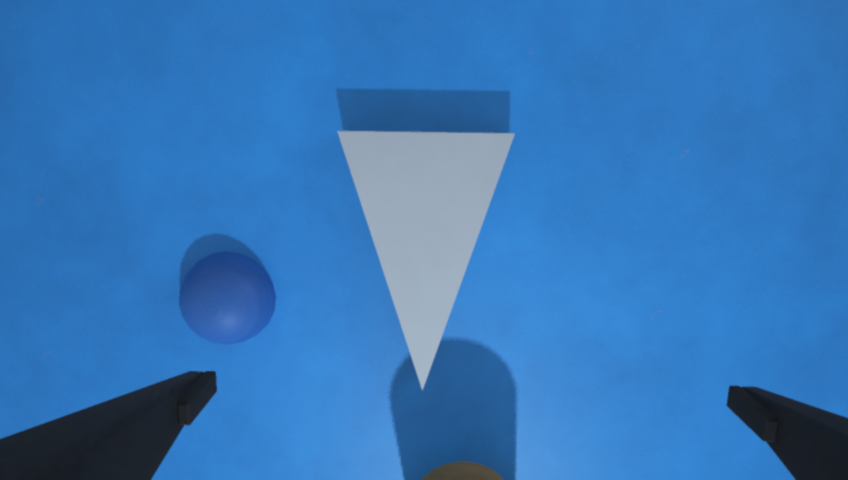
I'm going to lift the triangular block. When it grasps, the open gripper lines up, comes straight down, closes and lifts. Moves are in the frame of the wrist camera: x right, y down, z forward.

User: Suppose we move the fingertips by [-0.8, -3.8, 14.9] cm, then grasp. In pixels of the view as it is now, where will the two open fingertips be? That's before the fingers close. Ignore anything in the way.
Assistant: [312, 223] and [545, 229]

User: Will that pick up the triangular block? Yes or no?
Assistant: Yes
